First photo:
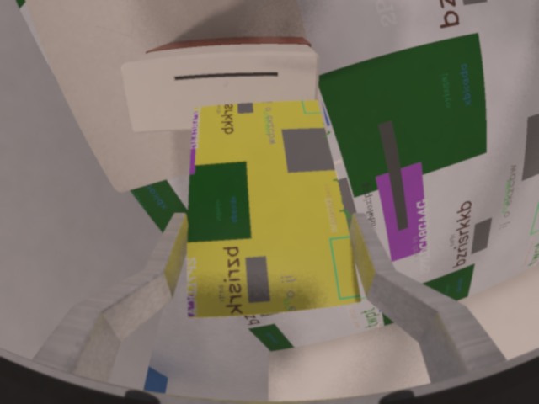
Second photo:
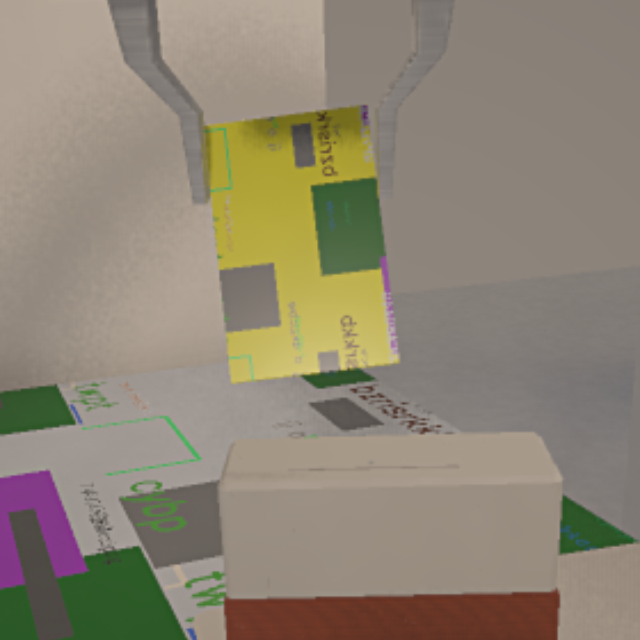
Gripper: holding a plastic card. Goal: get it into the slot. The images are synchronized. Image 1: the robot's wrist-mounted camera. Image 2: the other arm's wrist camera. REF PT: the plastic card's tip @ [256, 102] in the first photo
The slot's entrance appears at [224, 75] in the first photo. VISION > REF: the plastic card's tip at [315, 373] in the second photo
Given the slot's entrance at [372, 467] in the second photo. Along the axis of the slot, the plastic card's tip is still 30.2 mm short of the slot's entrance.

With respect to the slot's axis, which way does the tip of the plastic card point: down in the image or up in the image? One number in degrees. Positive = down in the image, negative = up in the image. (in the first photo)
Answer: -27
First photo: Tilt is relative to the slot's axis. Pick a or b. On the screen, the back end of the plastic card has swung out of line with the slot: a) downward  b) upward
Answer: a
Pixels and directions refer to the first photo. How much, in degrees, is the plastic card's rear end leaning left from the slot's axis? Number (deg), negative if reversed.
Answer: -5
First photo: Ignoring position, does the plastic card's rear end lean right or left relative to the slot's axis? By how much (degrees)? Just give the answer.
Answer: Right, 5 deg
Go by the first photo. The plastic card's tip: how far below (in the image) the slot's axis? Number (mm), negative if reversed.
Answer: 6.3
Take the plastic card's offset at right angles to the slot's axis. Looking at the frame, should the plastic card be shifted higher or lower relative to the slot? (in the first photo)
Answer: Higher
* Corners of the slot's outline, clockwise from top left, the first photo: [174, 76], [277, 72], [277, 76], [175, 80]
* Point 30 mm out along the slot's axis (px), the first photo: [215, 90]
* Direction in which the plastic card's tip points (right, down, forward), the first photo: [-0.09, -0.89, 0.44]
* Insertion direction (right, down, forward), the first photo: [0.00, -0.60, 0.80]
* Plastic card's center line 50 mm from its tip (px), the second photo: [297, 221]
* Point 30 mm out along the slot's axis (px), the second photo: [370, 378]
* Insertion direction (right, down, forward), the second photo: [0.03, 0.93, 0.37]
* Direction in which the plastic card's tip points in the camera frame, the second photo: [0.12, 0.99, -0.09]
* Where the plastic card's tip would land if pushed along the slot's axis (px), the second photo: [318, 461]
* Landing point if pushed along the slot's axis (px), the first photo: [258, 86]
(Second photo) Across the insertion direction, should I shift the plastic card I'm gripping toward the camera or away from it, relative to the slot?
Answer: I should shift it toward the camera.
